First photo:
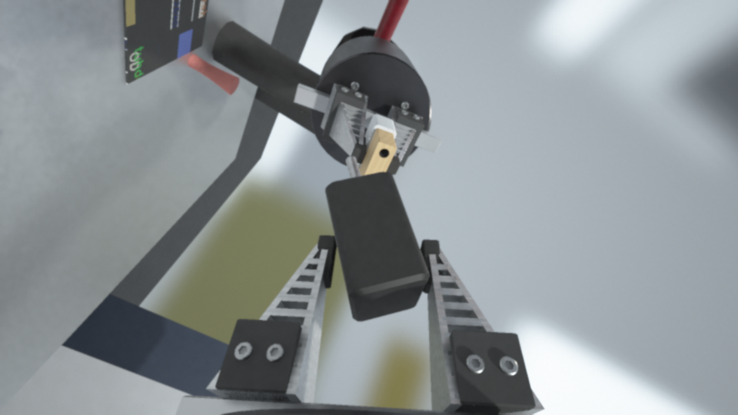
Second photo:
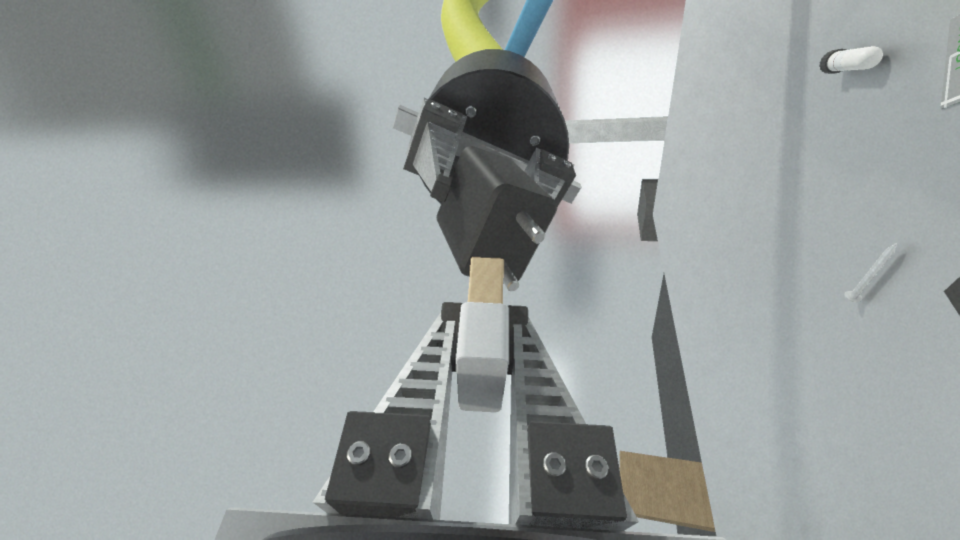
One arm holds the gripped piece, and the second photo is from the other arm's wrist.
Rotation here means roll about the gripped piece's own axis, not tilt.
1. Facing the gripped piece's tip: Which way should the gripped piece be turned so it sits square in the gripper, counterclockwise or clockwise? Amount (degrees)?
0°
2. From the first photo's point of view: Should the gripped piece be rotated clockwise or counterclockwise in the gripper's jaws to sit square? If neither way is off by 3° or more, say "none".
none
